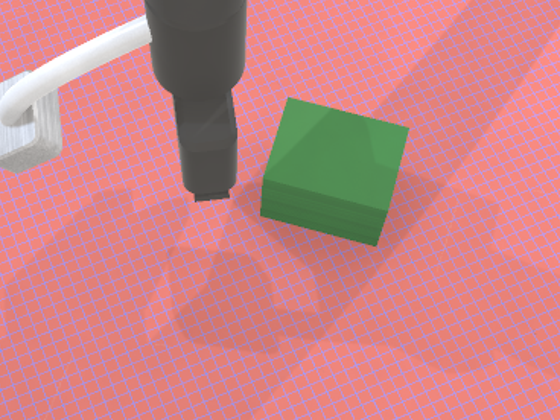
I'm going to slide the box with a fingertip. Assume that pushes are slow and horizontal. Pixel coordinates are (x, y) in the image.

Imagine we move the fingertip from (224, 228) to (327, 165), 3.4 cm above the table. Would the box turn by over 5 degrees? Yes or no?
Yes
